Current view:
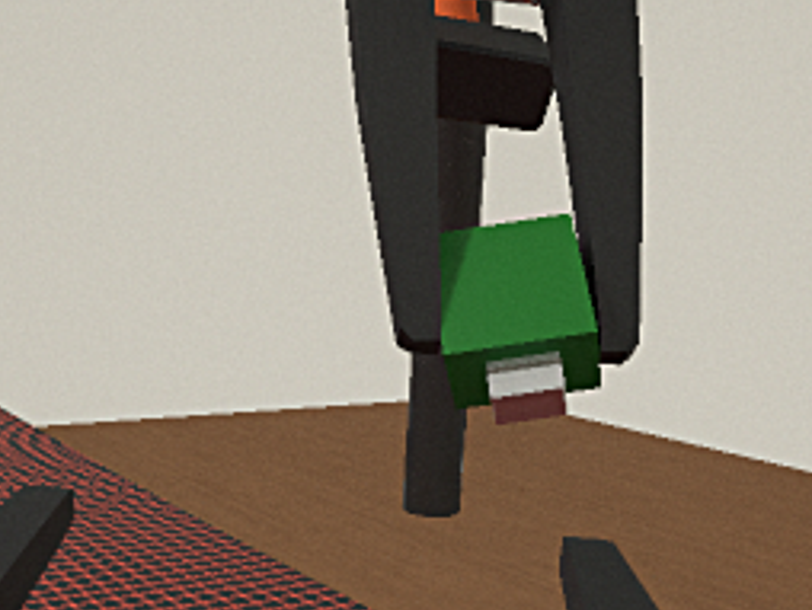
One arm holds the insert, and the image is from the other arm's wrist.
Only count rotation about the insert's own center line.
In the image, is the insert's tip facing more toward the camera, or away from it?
Toward
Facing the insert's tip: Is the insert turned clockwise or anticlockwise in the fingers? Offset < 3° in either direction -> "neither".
Anticlockwise
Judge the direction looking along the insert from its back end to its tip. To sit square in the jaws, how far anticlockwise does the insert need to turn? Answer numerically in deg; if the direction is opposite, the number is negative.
17.6
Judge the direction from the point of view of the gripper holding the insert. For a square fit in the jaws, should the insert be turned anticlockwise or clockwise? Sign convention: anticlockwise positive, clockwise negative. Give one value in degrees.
17.6
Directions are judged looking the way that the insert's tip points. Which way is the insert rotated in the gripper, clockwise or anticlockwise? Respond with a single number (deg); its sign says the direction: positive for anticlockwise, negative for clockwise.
-17.6
